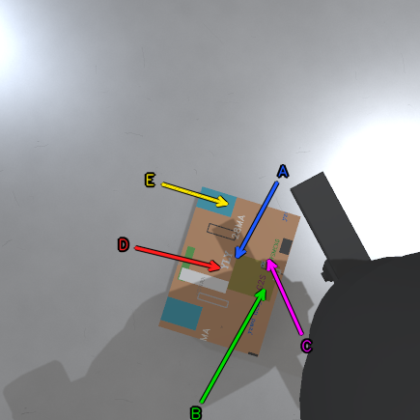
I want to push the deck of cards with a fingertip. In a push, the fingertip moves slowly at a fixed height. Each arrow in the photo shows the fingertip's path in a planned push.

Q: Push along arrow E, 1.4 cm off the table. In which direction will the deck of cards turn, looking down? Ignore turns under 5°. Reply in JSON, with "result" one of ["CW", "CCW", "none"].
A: {"result": "CW"}
